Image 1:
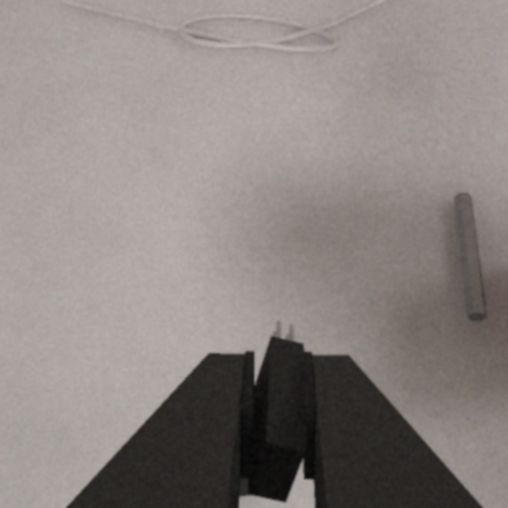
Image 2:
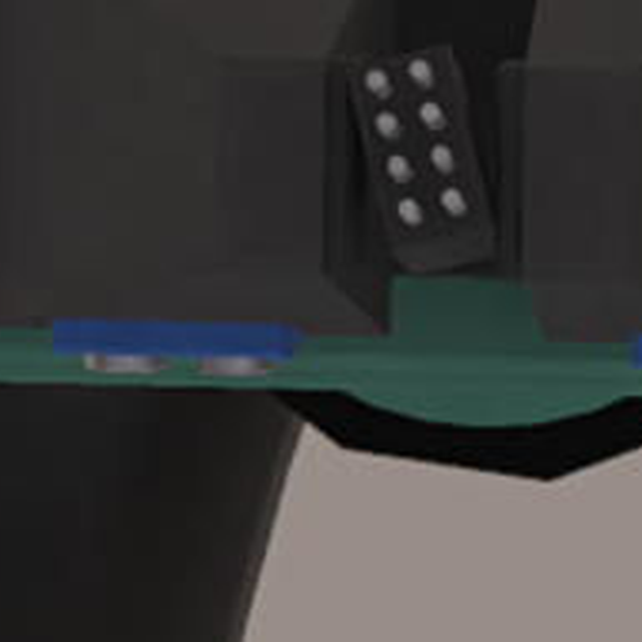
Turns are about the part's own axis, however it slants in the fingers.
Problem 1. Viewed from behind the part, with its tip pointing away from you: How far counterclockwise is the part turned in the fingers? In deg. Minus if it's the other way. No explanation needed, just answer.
-15

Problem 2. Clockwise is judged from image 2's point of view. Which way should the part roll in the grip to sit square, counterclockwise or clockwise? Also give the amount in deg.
Clockwise, 15°

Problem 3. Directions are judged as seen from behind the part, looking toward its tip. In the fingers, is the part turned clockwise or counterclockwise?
Clockwise

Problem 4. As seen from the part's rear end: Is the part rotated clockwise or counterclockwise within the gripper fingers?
Clockwise
